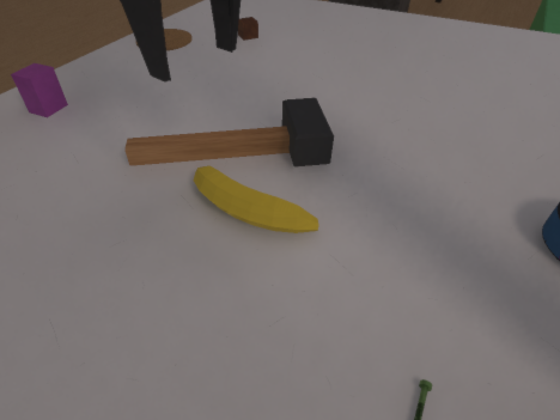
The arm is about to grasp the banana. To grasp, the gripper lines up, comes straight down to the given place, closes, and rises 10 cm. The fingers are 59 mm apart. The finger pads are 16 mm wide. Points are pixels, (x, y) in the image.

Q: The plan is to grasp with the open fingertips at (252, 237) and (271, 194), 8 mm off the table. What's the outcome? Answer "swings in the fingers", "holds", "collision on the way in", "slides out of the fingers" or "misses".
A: holds
